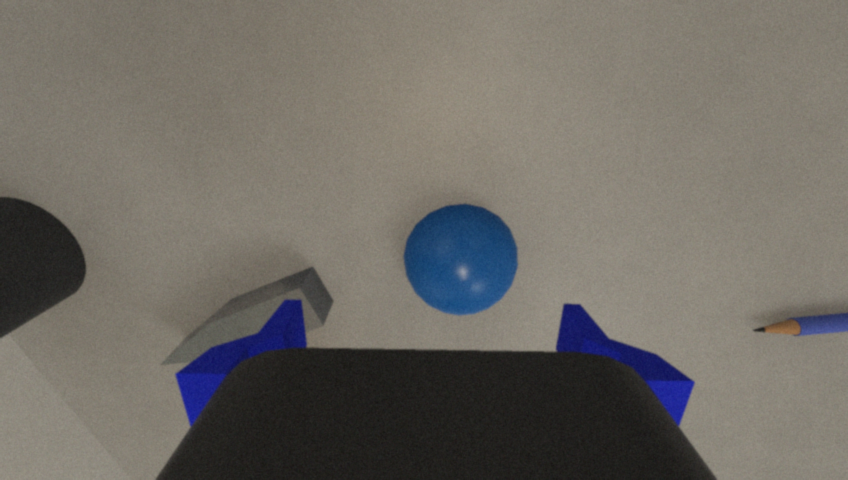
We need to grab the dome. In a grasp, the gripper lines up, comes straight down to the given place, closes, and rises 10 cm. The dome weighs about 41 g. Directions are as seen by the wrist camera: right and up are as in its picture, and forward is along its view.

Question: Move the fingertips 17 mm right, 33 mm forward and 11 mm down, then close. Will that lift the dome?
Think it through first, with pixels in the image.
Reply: Open fingertips: (358, 331) and (570, 335)
Their height above the table: 38 mm
Way in: clear.
Between the pads: nothing. They close 8 mm short of it.
Answer: No.

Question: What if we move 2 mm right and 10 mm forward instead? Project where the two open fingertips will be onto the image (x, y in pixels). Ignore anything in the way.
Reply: (315, 318) and (555, 321)

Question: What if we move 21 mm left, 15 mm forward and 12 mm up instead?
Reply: (268, 289) and (501, 293)

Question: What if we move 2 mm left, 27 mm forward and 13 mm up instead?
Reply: (318, 283) and (536, 287)

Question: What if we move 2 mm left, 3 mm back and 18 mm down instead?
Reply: (298, 367) and (557, 371)
